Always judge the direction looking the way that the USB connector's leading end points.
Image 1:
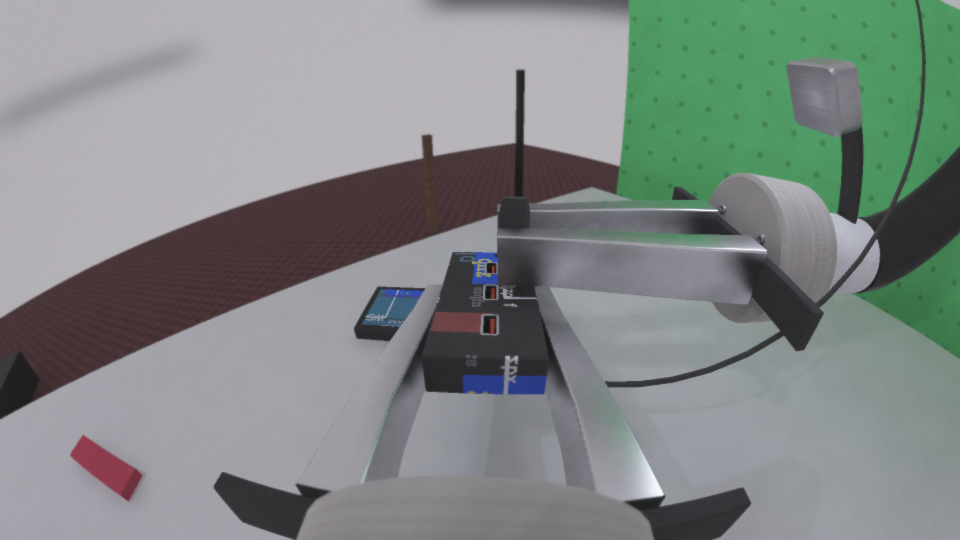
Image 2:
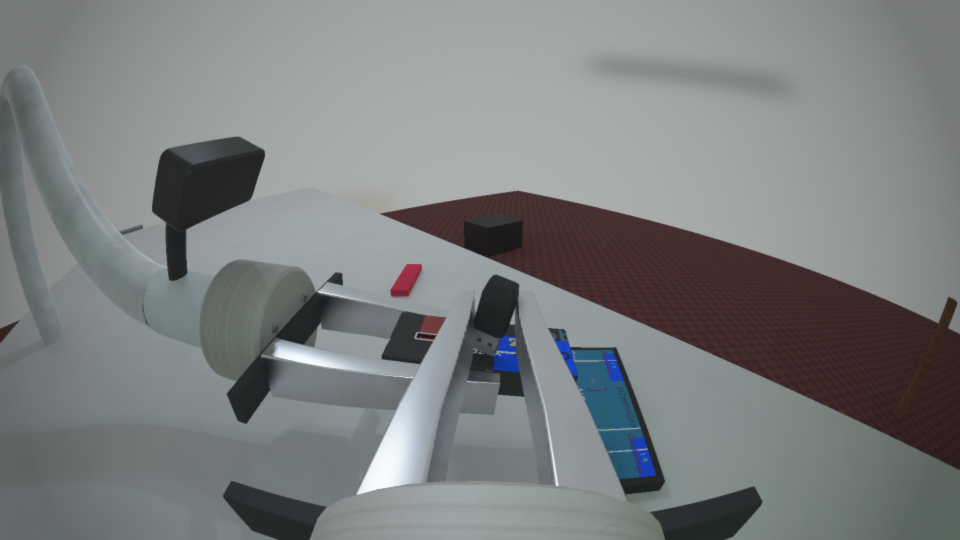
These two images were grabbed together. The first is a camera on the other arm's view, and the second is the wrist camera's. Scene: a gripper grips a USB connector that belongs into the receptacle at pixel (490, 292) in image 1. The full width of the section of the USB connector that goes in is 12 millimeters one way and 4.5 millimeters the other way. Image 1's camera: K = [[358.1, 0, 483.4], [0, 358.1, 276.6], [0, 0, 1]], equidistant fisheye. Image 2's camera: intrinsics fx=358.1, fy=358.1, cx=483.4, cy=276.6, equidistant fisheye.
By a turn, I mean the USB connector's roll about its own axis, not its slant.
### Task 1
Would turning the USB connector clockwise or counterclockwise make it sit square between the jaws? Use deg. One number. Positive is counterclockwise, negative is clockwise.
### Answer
20
